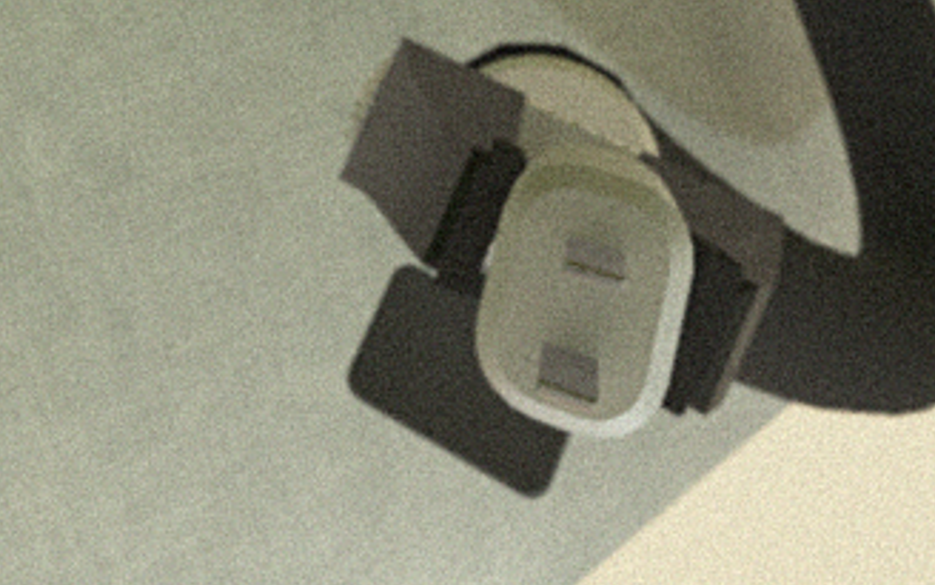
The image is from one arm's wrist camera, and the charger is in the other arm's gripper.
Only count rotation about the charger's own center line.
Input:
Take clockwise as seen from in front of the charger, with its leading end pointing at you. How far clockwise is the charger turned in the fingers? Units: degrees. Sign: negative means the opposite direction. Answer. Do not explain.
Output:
-10

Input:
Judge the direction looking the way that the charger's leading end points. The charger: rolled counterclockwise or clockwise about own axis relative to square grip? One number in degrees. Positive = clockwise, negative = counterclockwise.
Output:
10

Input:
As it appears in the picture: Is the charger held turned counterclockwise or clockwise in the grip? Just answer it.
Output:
Counterclockwise
